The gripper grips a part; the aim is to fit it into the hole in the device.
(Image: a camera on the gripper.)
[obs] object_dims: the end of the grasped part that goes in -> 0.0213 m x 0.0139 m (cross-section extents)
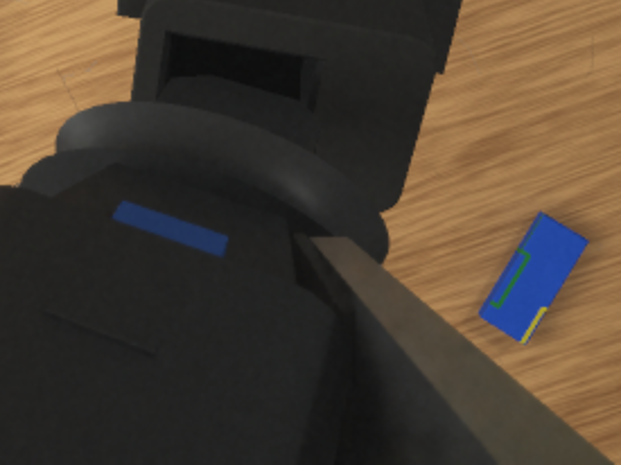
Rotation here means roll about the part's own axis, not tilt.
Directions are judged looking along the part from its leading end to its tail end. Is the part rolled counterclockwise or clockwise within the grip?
Counterclockwise
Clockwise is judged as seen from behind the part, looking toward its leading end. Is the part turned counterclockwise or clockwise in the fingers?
Clockwise
